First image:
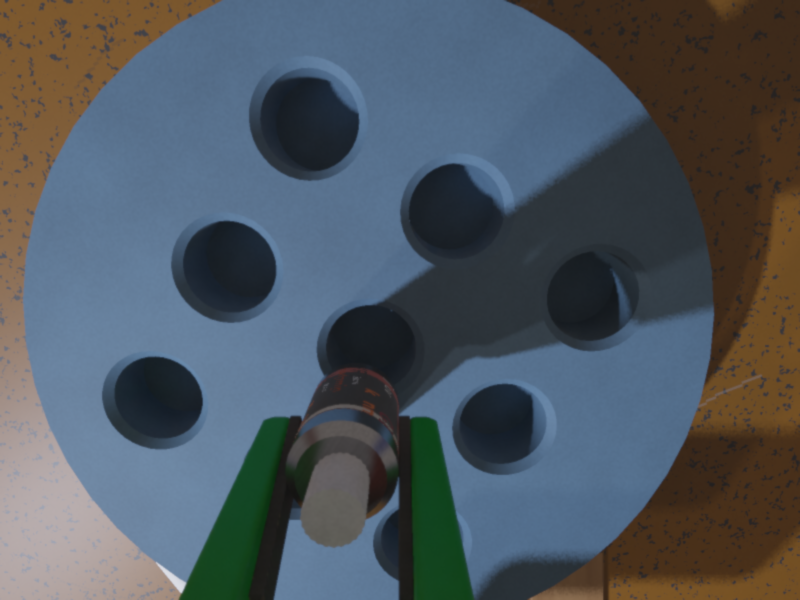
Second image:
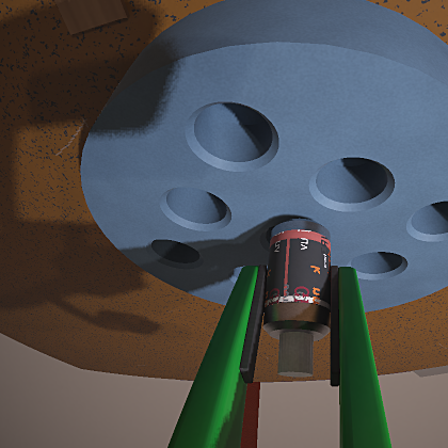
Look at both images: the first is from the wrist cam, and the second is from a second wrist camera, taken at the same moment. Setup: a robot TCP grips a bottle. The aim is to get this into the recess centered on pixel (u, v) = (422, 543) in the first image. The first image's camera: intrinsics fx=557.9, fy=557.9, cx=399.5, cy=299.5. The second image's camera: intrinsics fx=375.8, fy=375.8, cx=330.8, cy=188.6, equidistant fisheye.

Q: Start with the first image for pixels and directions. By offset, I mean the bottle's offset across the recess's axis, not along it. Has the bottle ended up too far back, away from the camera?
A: No
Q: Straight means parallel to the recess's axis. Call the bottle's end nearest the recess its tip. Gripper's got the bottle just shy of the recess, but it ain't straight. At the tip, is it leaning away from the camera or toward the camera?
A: Away
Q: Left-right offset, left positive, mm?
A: 17.6 mm
